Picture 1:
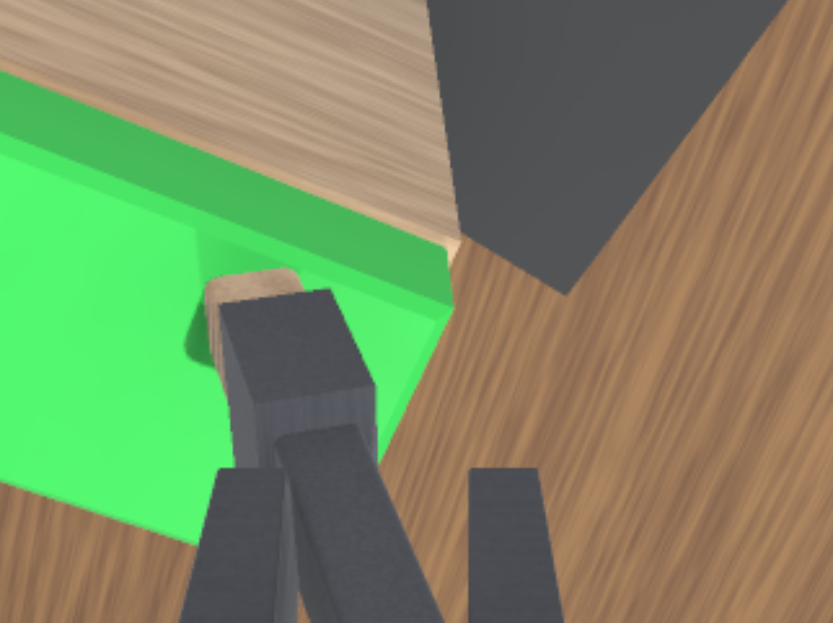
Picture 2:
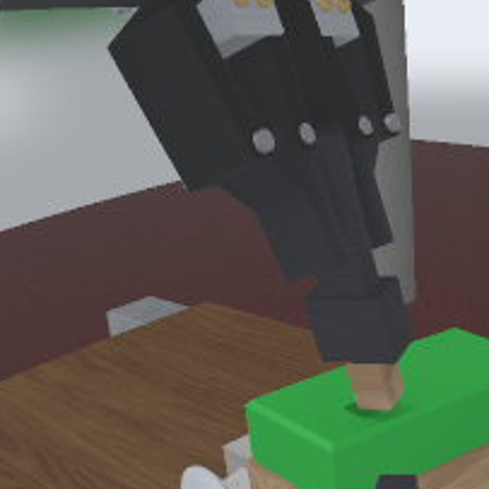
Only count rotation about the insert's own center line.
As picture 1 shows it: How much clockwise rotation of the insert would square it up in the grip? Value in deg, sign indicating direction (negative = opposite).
-1
